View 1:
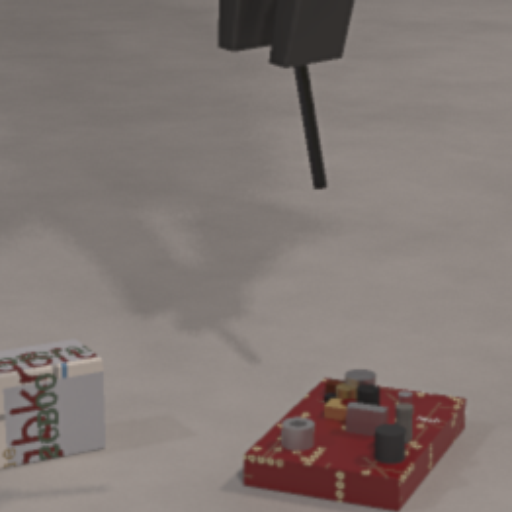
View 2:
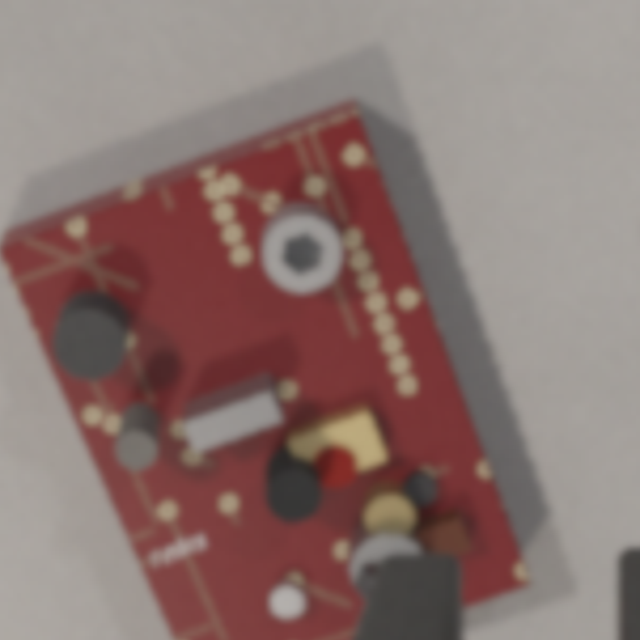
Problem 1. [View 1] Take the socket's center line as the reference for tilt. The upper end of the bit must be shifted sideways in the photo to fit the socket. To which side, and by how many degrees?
Right, 10°
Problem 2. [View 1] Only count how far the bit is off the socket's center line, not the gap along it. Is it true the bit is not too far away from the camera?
No
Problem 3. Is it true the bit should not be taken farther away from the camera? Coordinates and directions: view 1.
Yes
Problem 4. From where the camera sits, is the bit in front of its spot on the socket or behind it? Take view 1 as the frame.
behind
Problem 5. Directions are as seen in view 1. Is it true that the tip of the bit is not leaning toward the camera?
No
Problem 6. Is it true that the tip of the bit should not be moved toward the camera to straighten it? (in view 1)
Yes
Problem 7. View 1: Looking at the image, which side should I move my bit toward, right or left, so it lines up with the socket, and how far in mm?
Left, 4.4 mm
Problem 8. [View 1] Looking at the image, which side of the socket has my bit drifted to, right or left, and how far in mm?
Right, 4.4 mm
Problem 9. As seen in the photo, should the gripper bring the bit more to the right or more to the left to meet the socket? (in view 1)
It should bring it more to the left.
